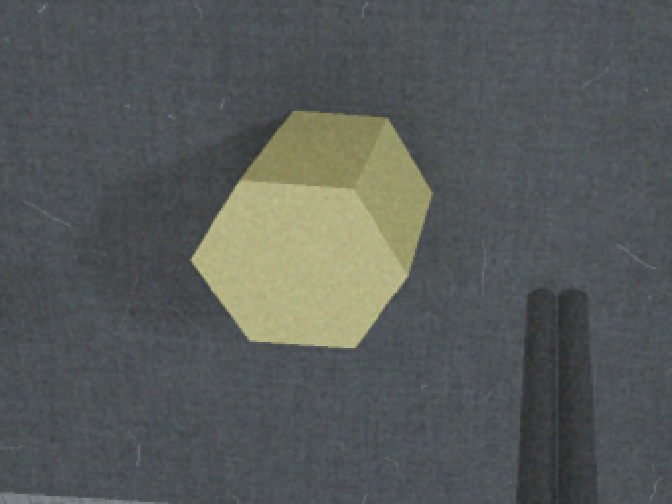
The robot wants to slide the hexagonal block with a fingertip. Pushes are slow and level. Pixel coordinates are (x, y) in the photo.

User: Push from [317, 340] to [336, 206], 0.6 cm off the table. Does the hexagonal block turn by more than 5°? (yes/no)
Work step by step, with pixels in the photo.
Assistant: In the photo, it goes mostly up.
The center of mass is at [322, 223]. Projected to the push's height, it's at [336, 195].
The push's line passes through the center of mass.
Pushing up, through the center of mass, slides it with almost no turn.
Answer: no
